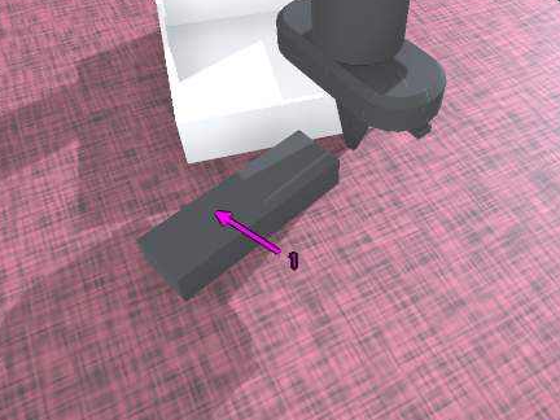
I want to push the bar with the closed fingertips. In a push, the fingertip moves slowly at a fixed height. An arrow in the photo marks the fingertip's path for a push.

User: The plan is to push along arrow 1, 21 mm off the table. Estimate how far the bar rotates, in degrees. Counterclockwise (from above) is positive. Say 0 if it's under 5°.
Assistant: -25
